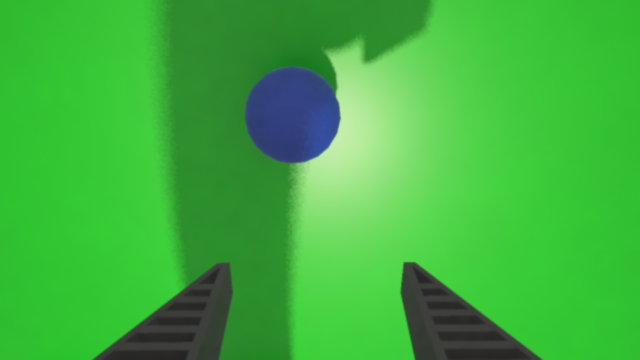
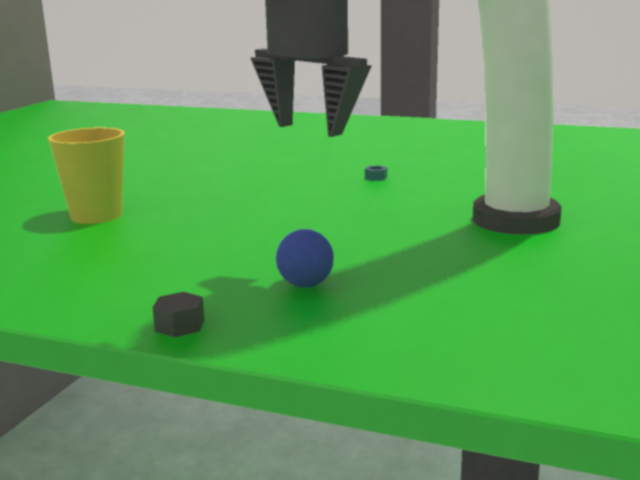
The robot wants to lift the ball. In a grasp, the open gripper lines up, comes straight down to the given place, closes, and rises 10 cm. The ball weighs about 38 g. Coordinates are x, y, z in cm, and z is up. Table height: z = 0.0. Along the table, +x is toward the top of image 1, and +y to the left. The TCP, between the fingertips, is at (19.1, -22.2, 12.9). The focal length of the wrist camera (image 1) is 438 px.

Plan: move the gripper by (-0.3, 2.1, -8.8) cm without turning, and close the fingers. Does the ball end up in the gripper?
No
